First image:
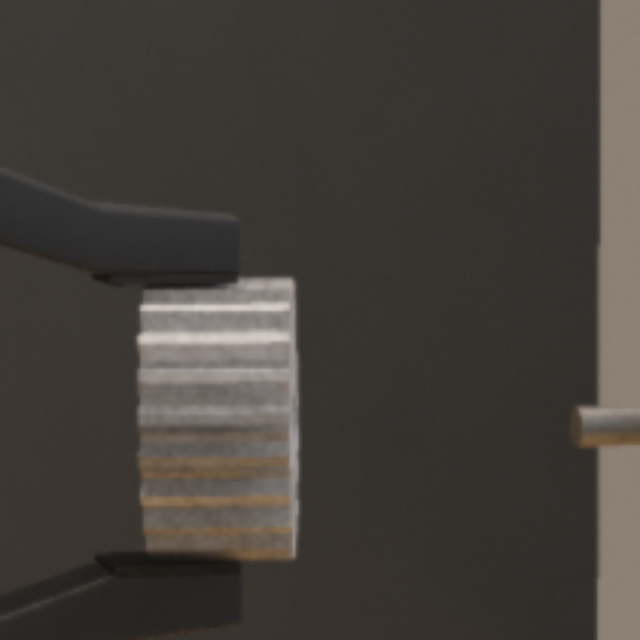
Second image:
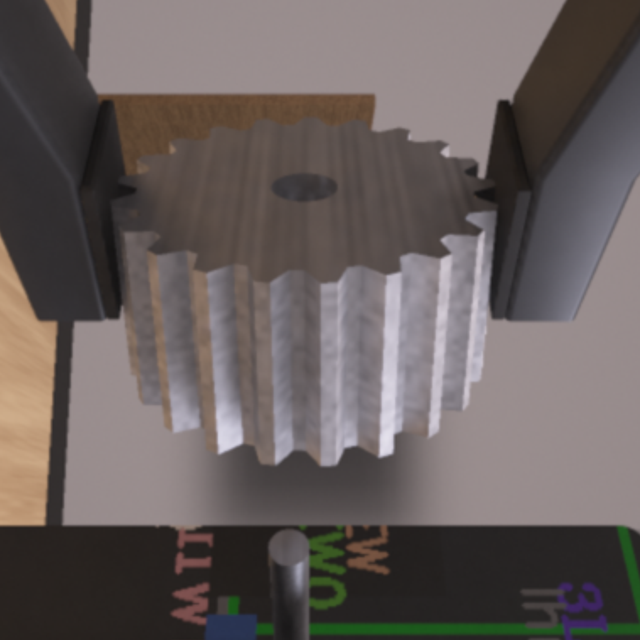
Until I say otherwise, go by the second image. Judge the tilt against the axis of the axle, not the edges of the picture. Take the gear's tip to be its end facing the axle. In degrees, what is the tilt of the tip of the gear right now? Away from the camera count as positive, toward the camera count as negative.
-16°
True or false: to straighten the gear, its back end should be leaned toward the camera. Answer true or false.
true
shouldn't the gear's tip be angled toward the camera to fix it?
no
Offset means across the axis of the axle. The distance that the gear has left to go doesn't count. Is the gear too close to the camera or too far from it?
Too far
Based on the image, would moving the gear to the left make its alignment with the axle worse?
No
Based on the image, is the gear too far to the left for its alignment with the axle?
No
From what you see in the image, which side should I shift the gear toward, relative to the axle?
The left
